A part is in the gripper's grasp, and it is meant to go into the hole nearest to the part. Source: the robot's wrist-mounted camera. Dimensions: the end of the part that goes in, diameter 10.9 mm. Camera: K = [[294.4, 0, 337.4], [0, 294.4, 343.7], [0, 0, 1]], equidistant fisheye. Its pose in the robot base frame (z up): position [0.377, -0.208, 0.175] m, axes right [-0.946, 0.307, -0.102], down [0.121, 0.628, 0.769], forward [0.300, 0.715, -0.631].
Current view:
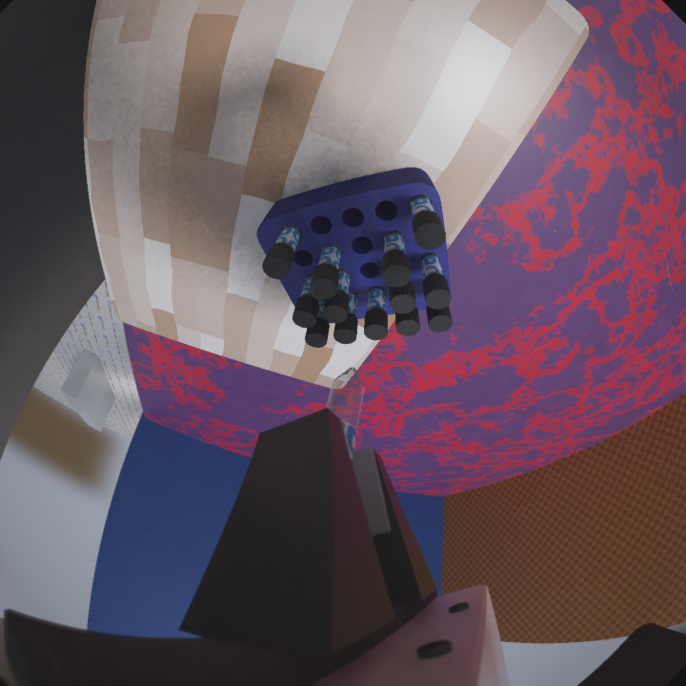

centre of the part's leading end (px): (352, 370)
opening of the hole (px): (362, 245)
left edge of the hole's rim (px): (351, 244)
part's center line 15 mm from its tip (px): (346, 397)
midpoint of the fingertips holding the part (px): (326, 444)
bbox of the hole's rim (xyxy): [351, 236, 372, 254]
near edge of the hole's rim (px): (362, 236)
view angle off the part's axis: 37°
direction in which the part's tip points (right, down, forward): [0.18, -0.52, 0.83]
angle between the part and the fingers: 21°
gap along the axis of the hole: 83.8 mm
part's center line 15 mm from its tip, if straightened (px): (349, 406)
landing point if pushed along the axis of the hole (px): (362, 247)
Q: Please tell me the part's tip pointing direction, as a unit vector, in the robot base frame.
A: [0.02, 0.32, -0.95]
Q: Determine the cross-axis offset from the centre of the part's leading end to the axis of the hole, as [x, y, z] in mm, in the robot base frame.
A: [-0.2, -1.3, 0.0]
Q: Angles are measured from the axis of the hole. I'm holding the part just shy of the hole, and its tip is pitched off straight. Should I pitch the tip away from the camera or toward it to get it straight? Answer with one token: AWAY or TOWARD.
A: TOWARD
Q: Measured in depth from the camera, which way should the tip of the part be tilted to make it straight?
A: Toward the camera
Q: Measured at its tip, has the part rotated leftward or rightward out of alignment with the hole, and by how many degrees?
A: Rightward, 5°
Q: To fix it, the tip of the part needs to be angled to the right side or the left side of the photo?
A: It needs to be angled to the left side.
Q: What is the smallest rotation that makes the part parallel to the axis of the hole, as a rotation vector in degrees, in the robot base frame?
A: [-19, 1, 0]
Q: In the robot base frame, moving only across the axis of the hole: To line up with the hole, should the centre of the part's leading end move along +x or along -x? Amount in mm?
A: 0.2 mm -x
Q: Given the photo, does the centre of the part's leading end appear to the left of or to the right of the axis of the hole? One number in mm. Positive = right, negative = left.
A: 0.3
